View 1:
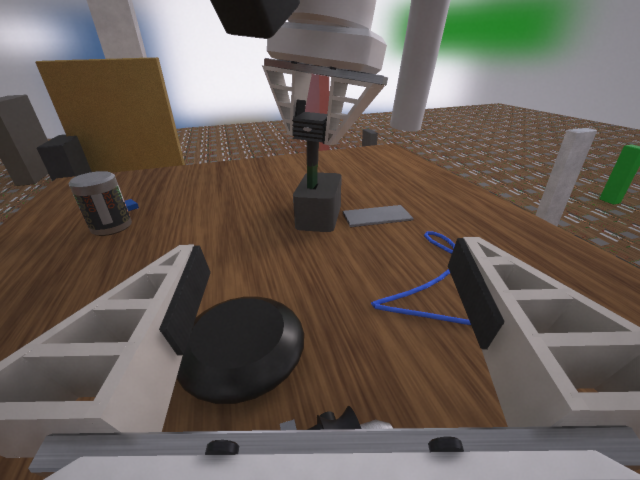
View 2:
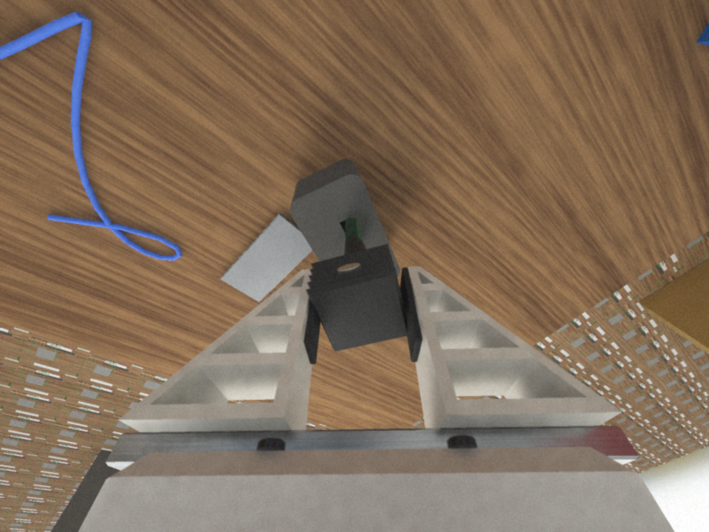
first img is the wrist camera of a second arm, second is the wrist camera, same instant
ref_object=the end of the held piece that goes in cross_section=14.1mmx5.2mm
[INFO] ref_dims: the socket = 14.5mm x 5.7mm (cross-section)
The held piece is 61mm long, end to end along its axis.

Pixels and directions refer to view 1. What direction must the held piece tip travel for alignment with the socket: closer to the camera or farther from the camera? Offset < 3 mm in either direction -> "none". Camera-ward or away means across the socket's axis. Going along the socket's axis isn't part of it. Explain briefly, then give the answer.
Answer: View 1: tip at (312, 185), socket at (314, 186)
View 2: tip at (354, 231), socket at (350, 232)
Let g be the gap along the axis, d the offset away from view 1's camera, and s the offset to the right in view 1
s ≈ -1.8 mm
In view 1 it looks 0.5 mm out along the axis: 0.93 g + 0.37 d = 0.5
In view 2 it looks -0.4 mm out along the axis: 0.44 g + 0.81 d + 0.38 s = -0.4
Solving: g = 0.5 mm, d = 0.1 mm
So: none
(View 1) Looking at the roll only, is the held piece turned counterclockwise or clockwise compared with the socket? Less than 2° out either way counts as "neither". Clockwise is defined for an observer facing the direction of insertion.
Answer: Clockwise
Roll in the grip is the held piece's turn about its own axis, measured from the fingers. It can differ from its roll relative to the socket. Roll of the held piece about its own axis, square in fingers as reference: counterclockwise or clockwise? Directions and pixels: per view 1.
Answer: Counterclockwise
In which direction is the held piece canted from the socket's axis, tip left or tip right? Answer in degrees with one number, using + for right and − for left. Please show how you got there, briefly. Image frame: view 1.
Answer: Tip at (312, 185)
50 mm back along its center line: (312, 130)
If it were straight, that would be at (310, 129)
The difference has a component of 2.6 px right
At about 1.2 px/mm, that's 2.6 / 1.2 = 2.2 mm
Its tail end leans asin(2.2 / 50) = 3° that way, so its tip points left
So: -3
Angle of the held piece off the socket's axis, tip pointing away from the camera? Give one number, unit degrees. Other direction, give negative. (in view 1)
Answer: +3
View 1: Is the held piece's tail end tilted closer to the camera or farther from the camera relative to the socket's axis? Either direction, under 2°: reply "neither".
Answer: Closer
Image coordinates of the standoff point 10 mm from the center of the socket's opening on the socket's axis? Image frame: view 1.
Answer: (313, 175)
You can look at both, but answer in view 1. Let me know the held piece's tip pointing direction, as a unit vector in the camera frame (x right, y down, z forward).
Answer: [-0.02, 0.83, 0.56]
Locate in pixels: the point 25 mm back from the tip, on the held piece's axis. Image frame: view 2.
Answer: (356, 256)
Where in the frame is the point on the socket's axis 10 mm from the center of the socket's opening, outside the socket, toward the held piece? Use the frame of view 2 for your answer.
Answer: (352, 241)
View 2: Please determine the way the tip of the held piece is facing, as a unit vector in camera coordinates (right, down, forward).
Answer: [-0.04, -0.53, 0.85]
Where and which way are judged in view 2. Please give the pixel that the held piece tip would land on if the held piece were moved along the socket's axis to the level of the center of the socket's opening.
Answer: (354, 230)
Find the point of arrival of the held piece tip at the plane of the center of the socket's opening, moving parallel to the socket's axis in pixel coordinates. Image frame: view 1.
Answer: (312, 186)
